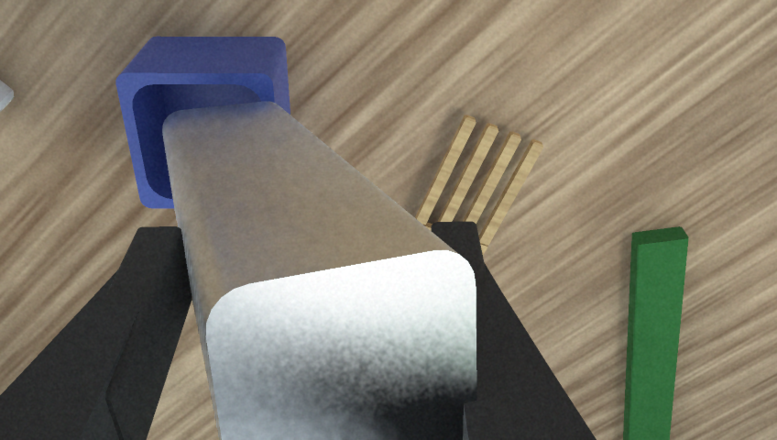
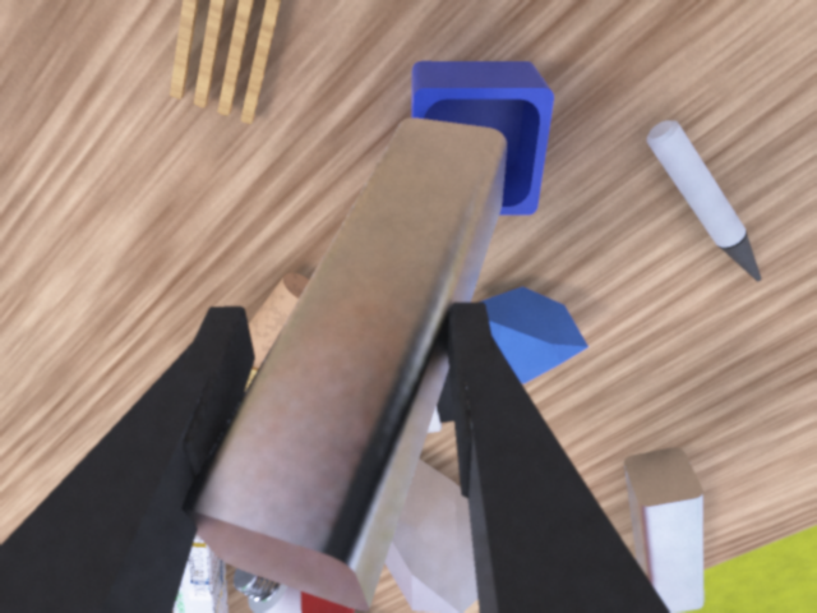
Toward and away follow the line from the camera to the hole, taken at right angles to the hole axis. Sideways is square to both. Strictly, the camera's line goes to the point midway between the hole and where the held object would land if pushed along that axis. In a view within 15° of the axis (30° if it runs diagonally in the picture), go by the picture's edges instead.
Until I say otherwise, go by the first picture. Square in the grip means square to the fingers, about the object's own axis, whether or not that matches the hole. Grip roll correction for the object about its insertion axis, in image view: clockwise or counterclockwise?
clockwise
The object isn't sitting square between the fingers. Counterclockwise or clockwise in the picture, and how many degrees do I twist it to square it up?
Clockwise, 2°
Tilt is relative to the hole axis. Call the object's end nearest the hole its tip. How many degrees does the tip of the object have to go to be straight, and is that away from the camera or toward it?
20°, toward the camera
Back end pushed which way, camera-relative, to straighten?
Away from the camera.
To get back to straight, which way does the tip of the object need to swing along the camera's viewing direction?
Toward the camera
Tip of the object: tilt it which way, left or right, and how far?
10° to the right
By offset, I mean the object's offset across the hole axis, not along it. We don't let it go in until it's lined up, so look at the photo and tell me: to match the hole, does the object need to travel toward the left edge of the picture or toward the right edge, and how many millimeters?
Toward the left edge, 6.0 mm
